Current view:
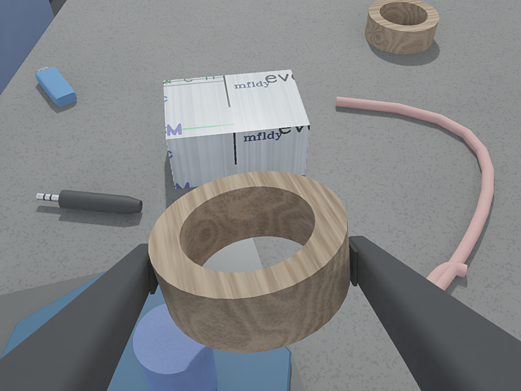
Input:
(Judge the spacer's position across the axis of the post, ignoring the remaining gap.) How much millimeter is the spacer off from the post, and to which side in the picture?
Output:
27.2 mm to the right
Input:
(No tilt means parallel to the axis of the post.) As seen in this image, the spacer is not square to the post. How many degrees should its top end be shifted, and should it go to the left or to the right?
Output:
6 degrees, to the right
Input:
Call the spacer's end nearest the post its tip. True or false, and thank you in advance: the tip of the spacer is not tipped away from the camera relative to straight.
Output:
True
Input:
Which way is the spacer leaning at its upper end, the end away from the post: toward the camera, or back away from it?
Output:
Back away from it
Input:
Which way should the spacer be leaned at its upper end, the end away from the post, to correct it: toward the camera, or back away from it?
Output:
Toward the camera
